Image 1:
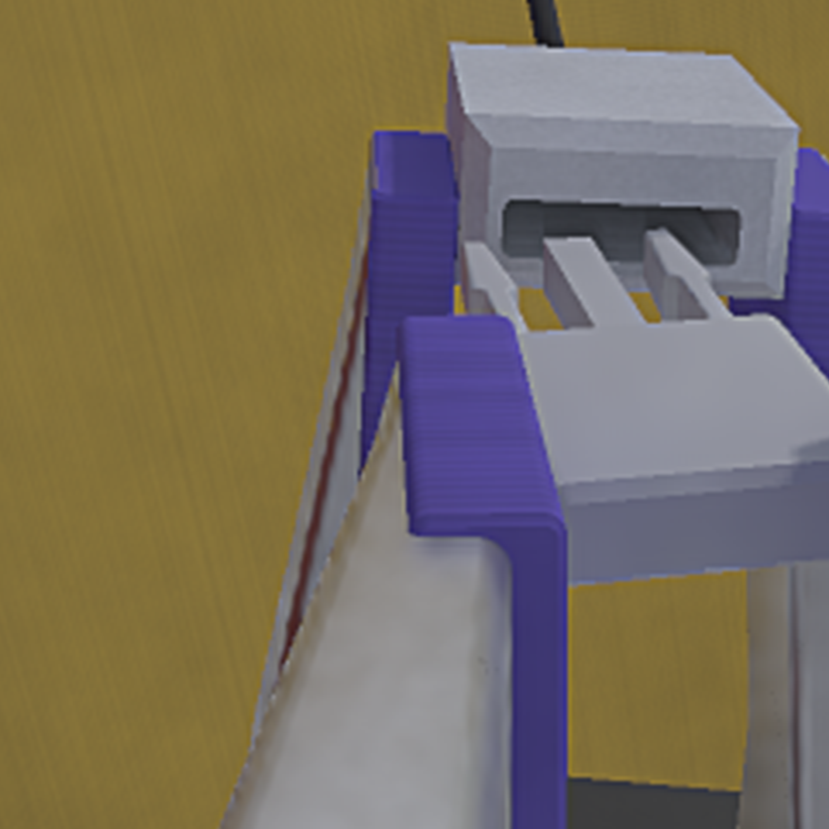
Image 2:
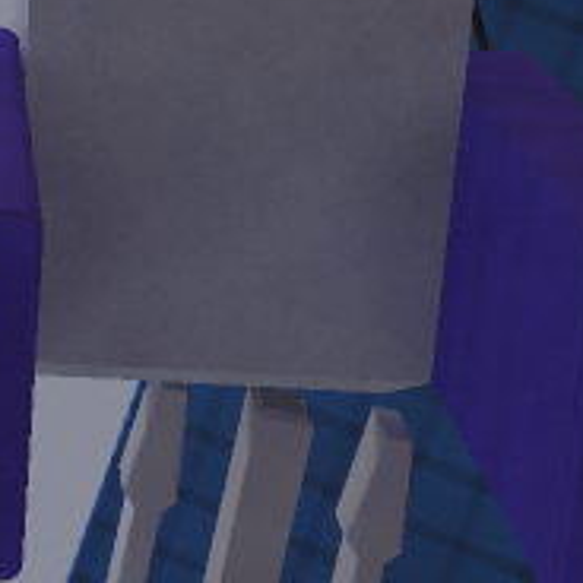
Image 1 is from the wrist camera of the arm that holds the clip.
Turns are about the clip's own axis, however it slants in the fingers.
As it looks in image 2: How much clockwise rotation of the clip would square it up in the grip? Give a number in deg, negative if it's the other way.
0
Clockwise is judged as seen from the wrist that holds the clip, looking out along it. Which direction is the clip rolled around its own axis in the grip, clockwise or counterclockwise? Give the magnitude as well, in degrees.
0°
